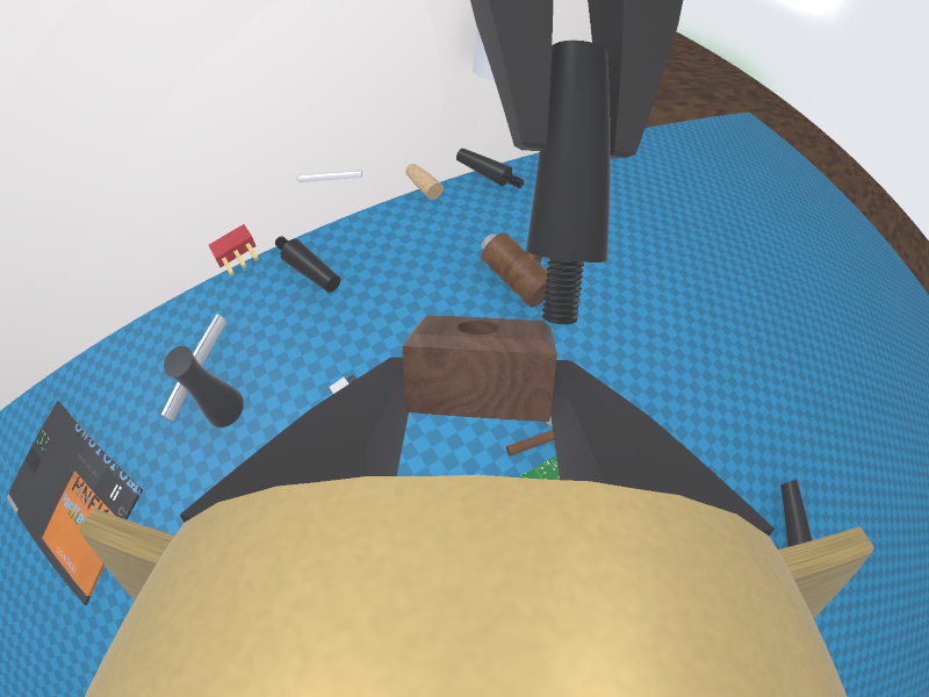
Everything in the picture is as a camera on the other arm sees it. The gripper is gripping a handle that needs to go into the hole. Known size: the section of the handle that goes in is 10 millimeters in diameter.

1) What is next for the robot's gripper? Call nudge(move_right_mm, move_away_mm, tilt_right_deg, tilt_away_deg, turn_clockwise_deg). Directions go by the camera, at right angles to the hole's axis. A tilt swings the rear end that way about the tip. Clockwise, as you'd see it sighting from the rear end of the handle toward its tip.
nudge(-20.9, -7.8, -2, 0, 0)
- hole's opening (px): (478, 327)
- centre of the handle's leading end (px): (559, 319)
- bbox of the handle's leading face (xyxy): [541, 314, 577, 324]
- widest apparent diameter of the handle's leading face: 35 px
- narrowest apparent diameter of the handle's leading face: 10 px
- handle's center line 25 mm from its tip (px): (569, 226)
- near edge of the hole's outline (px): (476, 334)
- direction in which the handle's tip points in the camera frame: [-0.05, 0.93, 0.36]
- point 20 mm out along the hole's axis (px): (480, 248)
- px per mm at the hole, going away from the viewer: 1.3
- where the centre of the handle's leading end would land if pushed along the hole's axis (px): (559, 322)
